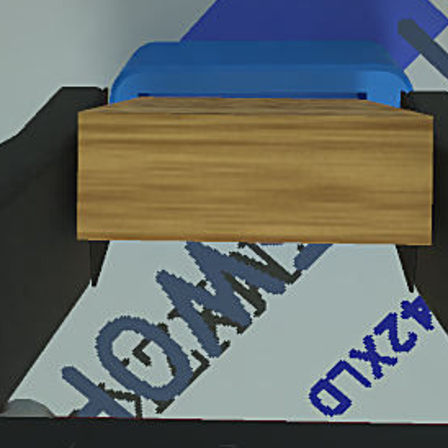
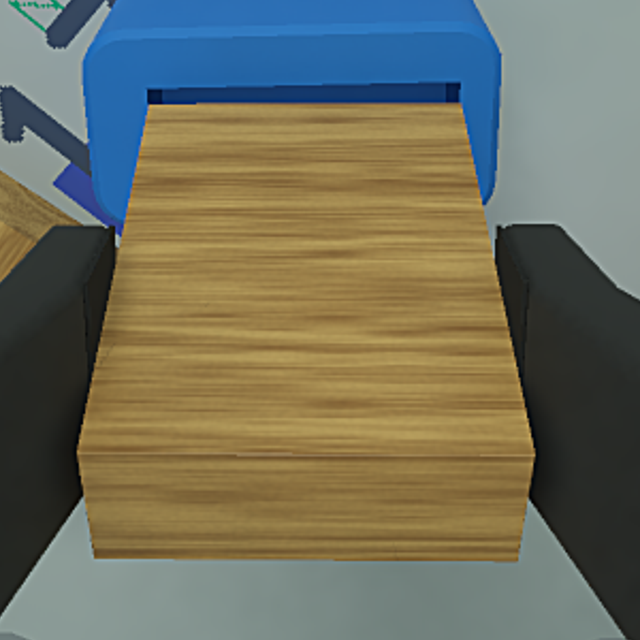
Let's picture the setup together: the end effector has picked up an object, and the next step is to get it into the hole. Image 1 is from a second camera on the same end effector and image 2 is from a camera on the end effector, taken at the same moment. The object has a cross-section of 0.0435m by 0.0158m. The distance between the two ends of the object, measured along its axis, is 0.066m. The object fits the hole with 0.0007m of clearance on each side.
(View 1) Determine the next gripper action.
Swing the object's rear end 12 deg to the far side, pivoting on its tip. Then guide it straight in.
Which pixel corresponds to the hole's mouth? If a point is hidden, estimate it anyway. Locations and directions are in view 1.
(252, 134)
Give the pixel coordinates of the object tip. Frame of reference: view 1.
(252, 138)
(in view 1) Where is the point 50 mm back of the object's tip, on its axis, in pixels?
(253, 165)
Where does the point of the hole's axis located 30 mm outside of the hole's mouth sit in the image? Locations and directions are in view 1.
(252, 183)
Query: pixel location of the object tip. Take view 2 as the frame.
(304, 150)
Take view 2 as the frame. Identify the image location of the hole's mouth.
(304, 141)
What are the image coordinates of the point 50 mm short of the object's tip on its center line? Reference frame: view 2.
(304, 397)
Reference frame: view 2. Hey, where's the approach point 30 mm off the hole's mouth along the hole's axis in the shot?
(304, 226)
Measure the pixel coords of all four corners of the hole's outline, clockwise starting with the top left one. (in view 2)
(146, 88), (460, 81), (456, 192), (155, 198)
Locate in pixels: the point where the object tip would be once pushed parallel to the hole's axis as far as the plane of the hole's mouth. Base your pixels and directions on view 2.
(304, 142)
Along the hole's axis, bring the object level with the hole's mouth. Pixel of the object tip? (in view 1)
(252, 133)
